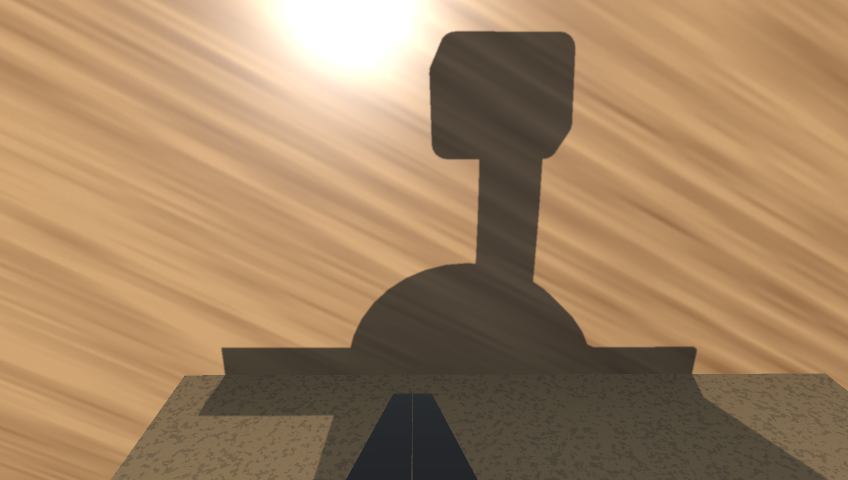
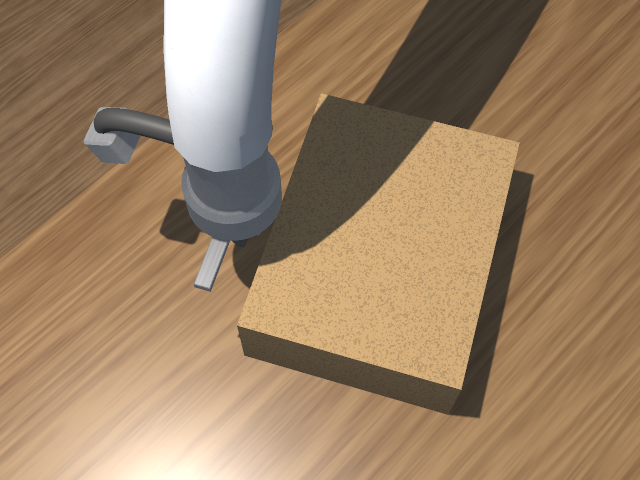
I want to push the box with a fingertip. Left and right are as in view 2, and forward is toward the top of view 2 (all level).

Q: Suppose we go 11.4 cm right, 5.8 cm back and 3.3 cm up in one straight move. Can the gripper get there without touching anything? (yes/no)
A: no
